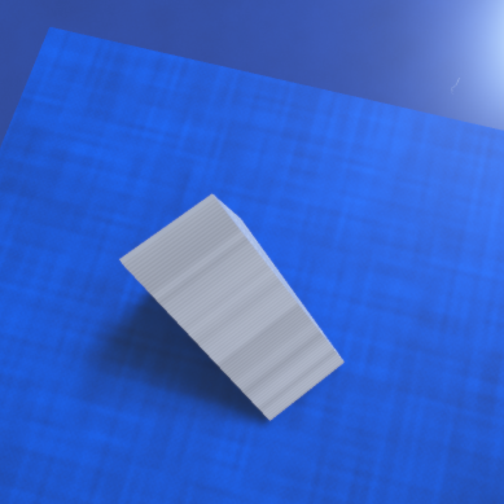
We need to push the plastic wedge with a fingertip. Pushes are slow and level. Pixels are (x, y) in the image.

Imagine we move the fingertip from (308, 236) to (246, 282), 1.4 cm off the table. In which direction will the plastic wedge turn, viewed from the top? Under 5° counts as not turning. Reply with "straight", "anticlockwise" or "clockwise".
straight
